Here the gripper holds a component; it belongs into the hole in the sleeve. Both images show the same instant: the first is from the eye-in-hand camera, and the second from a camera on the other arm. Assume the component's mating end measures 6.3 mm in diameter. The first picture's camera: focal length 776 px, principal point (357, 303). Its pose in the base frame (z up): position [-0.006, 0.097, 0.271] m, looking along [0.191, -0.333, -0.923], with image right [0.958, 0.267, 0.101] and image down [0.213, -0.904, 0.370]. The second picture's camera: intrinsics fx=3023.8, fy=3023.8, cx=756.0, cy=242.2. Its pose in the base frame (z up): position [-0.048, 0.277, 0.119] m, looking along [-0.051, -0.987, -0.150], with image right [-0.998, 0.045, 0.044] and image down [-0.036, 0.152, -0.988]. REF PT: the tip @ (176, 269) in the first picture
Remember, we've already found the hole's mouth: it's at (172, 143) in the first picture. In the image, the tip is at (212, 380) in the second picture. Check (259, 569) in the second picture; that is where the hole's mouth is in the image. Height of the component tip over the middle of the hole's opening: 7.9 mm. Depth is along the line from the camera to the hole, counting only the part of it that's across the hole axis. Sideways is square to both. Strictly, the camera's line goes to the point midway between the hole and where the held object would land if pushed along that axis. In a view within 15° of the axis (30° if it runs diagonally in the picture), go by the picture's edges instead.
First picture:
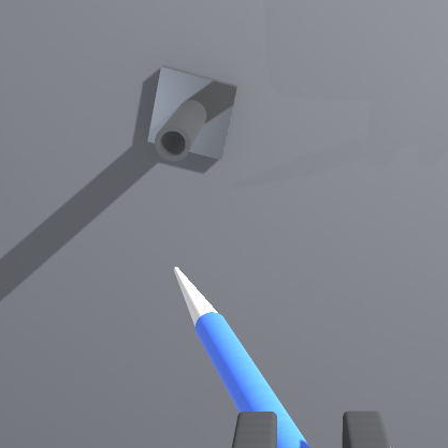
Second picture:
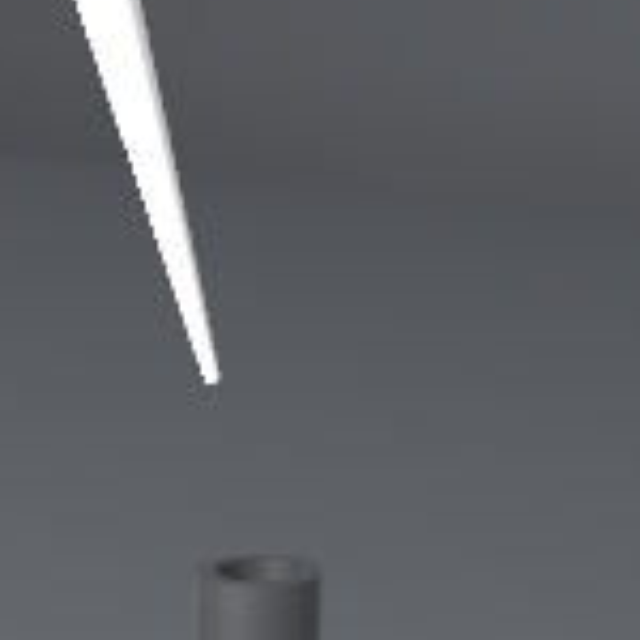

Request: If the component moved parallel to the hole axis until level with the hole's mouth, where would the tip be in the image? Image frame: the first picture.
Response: (179, 260)
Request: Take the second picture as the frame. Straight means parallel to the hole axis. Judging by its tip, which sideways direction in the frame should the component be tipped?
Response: Left
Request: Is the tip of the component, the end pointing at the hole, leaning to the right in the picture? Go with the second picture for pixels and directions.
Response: Yes
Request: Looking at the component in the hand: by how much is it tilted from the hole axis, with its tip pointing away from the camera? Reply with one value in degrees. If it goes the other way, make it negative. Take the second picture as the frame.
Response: +4
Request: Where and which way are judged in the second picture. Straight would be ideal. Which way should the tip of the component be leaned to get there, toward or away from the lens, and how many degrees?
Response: Toward the lens, 4°
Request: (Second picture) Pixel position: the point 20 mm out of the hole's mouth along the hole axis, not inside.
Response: (264, 308)
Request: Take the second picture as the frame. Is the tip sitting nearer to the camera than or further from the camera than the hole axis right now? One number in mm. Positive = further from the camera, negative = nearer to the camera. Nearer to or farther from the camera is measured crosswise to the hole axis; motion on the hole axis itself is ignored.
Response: +32.7
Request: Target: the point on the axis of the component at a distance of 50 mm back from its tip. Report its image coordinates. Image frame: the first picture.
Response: (214, 332)
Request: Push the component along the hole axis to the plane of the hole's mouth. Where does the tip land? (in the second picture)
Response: (211, 470)
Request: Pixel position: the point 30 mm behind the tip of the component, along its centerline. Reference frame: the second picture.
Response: (120, 42)
